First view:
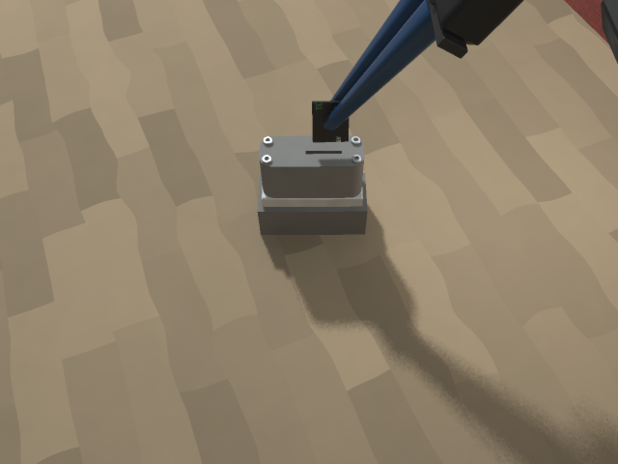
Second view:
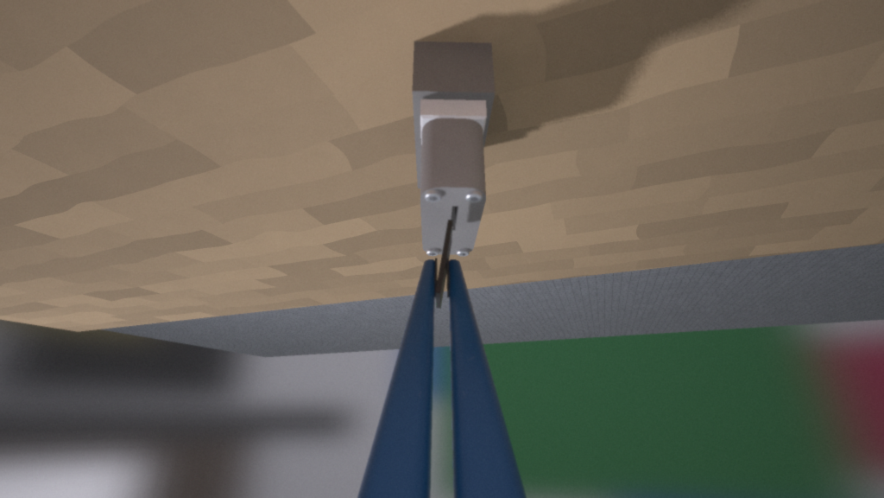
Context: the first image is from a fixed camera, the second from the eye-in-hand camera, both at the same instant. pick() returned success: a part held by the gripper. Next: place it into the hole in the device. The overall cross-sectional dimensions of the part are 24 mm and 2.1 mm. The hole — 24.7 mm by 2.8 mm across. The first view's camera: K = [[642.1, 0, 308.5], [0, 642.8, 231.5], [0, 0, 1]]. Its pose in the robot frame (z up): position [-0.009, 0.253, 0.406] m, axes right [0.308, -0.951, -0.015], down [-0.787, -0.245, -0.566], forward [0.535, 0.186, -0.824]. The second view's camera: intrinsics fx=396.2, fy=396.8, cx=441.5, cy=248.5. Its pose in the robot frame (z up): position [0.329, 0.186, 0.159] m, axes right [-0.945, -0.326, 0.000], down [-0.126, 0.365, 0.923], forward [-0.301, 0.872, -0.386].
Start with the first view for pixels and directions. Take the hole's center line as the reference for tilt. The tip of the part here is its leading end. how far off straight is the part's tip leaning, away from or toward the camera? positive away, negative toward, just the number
-9.2°

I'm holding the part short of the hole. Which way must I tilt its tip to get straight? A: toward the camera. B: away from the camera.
B

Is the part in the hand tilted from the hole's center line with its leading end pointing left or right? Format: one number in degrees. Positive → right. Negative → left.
0.4

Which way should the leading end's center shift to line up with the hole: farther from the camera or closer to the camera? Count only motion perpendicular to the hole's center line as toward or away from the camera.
closer

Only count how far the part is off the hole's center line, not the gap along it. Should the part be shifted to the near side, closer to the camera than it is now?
Yes
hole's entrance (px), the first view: [323, 152]
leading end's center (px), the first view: [330, 141]
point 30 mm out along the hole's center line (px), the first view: [323, 121]
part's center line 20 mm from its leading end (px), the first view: [330, 117]
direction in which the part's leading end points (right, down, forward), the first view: [0.02, 0.69, 0.72]
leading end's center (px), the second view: [450, 231]
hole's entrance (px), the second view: [453, 219]
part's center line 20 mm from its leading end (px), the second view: [442, 273]
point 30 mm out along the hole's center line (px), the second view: [454, 280]
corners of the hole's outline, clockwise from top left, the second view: [452, 206], [458, 206], [455, 230], [449, 230]
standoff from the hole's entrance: 8.6 mm
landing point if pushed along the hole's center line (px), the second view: [449, 214]
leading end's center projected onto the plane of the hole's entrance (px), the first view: [330, 150]
